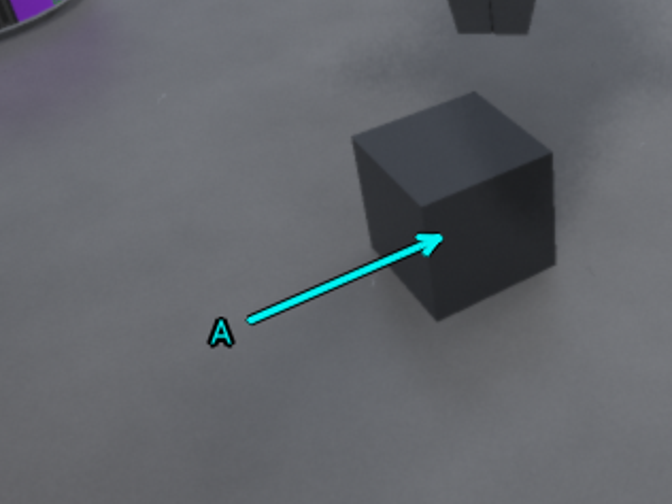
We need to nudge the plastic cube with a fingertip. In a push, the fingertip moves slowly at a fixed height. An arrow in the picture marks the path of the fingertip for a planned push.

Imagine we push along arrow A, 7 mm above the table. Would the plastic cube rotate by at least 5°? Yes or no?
No
